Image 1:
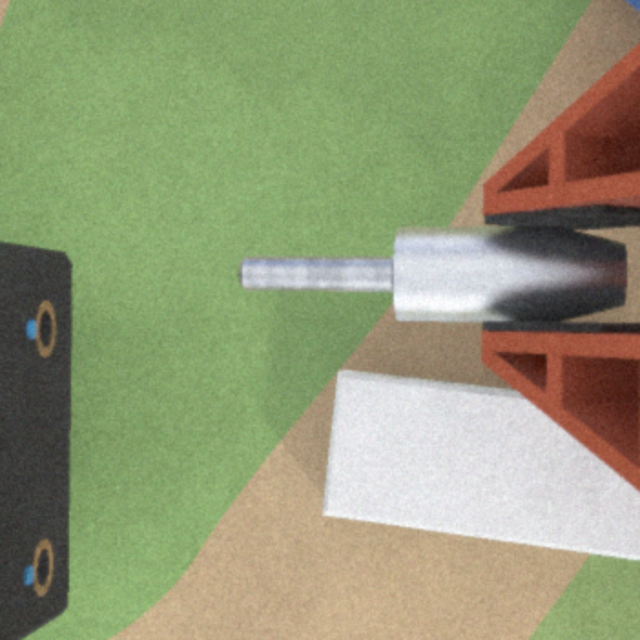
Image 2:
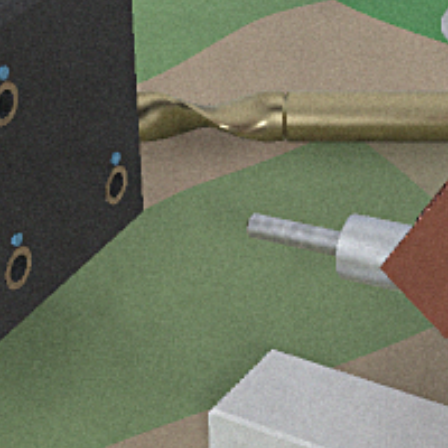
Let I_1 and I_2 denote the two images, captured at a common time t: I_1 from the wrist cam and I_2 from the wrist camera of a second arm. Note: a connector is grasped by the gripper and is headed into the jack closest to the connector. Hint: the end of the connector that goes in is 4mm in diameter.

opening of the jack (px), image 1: (45, 328)
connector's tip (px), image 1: (240, 273)
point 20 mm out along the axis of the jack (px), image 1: (217, 331)
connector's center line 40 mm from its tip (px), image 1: (602, 274)
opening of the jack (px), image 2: (116, 185)
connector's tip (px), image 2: (250, 224)
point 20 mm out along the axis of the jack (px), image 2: (222, 207)
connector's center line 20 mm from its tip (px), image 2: (360, 248)
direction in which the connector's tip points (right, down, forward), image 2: [-0.93, -0.12, 0.35]
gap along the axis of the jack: 21.3 mm
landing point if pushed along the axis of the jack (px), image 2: (139, 200)
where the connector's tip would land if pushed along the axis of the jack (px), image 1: (65, 272)

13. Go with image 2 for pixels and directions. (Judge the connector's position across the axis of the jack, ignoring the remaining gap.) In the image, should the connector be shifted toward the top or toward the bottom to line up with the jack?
Toward the top

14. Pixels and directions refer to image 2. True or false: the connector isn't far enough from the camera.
False

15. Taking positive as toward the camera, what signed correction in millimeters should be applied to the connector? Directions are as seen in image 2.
+9.1 mm

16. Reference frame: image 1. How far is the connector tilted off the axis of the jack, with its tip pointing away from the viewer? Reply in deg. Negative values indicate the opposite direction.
0

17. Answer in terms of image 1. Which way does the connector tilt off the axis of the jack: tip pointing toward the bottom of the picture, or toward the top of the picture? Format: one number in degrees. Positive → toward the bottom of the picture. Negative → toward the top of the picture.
0

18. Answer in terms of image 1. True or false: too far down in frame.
False
